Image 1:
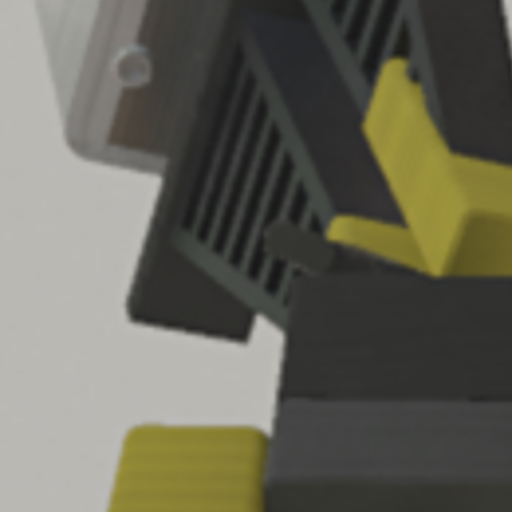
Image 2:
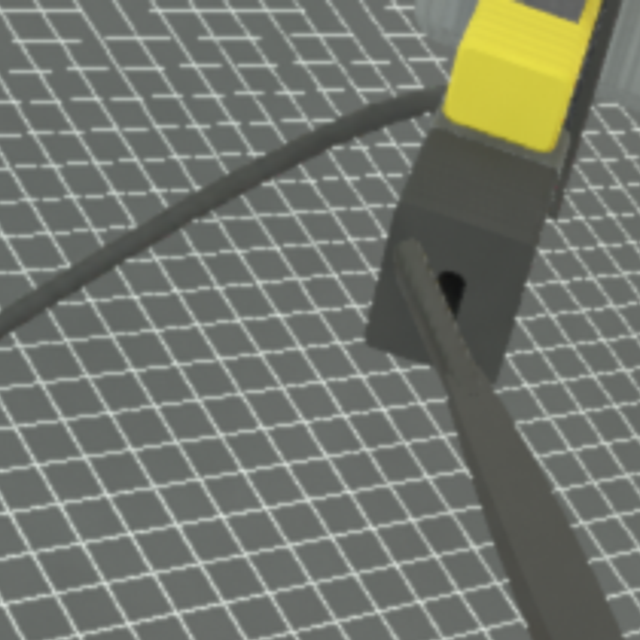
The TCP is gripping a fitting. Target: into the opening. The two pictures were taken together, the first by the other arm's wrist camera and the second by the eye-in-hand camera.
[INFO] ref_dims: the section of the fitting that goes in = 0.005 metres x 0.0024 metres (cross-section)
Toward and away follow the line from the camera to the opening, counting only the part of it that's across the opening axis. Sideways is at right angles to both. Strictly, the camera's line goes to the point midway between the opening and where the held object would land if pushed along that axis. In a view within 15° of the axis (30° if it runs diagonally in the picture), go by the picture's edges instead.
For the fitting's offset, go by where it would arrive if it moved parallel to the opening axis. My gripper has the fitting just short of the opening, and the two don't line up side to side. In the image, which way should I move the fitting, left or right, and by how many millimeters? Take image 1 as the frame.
Right, 8 mm
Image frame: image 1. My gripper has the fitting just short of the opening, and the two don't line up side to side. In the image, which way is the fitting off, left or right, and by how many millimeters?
Left, 8 mm
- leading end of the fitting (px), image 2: (407, 260)
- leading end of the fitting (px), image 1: (299, 246)
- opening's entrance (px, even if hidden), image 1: (415, 365)
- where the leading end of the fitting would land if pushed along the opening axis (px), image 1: (290, 313)
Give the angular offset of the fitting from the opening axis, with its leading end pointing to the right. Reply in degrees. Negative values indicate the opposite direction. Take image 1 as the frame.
-13
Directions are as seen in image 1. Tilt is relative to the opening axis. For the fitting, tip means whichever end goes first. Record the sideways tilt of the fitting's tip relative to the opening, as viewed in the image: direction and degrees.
Left, 13°
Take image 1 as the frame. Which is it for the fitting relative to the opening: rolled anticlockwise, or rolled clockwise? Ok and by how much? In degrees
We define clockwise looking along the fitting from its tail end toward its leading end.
anticlockwise, 18°
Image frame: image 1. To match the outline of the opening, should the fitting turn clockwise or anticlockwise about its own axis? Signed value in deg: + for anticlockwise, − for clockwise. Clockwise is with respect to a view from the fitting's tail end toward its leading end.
-18
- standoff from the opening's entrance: 9 mm
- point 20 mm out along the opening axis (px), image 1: (421, 225)
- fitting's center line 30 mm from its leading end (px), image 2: (531, 537)
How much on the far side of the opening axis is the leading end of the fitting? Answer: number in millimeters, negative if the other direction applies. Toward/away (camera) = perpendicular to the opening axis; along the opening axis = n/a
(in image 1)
-3
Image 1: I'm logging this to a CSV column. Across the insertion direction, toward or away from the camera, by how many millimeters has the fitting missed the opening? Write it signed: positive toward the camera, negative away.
3
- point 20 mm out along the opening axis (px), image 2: (404, 415)
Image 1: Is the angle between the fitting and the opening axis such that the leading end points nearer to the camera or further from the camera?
nearer
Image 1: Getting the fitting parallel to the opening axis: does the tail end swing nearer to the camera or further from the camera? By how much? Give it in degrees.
nearer, 32°
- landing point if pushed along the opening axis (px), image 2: (427, 209)
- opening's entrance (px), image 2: (447, 296)
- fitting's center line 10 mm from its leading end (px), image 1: (333, 263)
